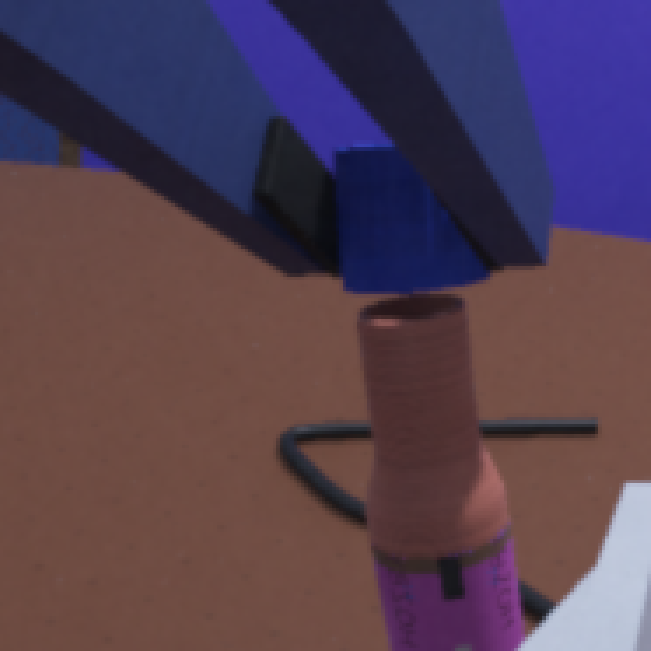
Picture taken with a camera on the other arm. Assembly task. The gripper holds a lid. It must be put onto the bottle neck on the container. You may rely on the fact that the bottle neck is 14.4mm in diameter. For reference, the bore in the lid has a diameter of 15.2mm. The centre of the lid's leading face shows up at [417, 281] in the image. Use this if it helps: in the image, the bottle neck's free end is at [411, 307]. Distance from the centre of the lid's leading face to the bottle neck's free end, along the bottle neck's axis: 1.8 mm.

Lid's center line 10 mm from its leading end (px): [412, 206]
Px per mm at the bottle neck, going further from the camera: 1.8
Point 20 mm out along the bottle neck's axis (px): [397, 150]
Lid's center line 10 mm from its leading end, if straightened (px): [410, 207]
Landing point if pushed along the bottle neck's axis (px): [418, 295]
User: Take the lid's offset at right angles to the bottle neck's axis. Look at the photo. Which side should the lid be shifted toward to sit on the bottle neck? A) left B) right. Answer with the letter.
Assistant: A
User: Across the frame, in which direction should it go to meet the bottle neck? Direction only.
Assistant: left
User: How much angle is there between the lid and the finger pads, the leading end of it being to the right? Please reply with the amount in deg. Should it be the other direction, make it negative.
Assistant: 0
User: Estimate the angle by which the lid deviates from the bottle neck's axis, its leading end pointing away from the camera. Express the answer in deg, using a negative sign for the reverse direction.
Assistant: -4
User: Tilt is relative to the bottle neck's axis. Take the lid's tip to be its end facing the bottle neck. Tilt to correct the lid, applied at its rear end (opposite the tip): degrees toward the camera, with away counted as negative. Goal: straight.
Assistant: 4°
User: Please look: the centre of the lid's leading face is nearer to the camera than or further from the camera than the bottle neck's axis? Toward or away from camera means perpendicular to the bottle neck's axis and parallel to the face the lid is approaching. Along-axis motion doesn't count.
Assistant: Further
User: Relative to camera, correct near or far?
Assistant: Near
